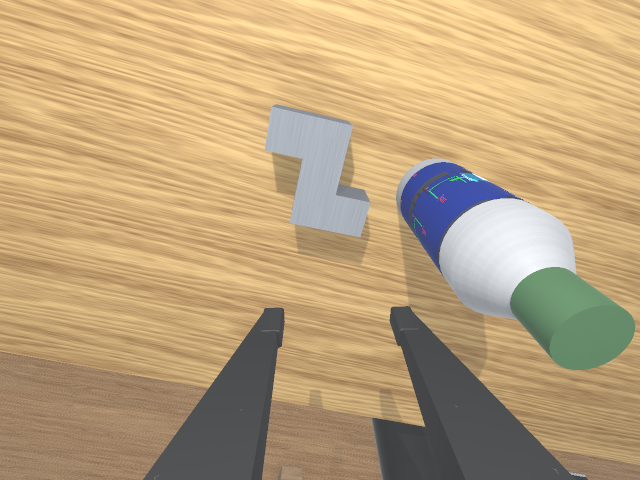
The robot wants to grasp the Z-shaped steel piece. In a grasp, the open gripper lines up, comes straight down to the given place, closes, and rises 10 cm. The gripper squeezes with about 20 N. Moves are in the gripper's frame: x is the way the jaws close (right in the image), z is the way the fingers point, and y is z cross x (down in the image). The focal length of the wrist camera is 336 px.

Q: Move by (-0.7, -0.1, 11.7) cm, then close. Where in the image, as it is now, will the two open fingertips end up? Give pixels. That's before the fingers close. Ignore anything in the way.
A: (287, 221) and (350, 221)

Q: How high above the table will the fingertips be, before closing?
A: 1.4 cm

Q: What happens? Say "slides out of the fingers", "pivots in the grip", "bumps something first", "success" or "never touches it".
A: bumps something first
